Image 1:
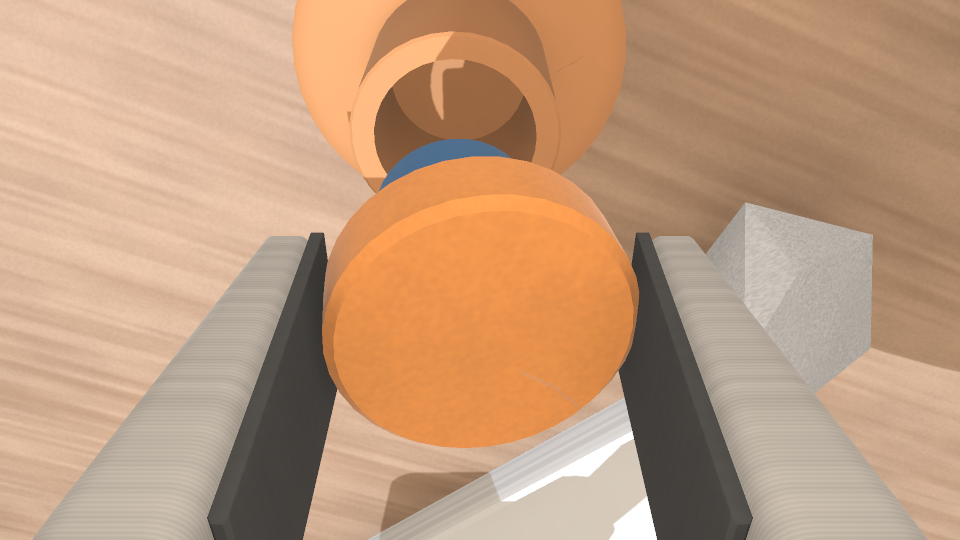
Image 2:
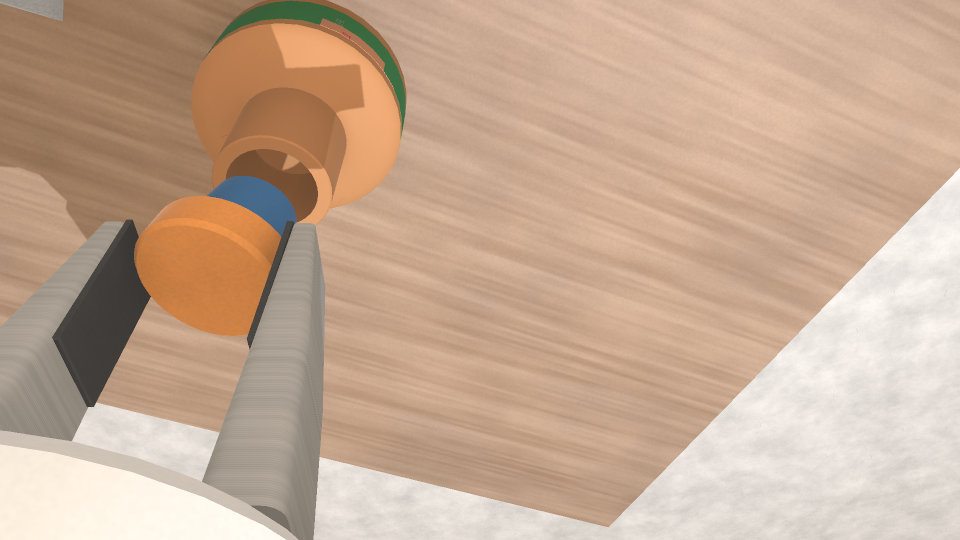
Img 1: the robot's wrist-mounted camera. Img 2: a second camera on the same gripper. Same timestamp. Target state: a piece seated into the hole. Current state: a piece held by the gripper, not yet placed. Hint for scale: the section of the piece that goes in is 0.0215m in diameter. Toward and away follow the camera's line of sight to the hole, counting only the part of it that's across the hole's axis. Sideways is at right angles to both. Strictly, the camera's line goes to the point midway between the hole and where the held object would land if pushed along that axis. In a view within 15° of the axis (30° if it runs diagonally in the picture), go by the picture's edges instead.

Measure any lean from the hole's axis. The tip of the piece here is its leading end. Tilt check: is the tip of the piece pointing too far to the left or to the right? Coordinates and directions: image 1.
left
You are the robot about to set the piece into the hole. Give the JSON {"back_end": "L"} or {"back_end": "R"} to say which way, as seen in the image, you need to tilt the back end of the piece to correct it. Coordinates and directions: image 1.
{"back_end": "L"}
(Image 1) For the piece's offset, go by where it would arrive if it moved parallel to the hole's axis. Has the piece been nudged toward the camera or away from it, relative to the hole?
Away from it
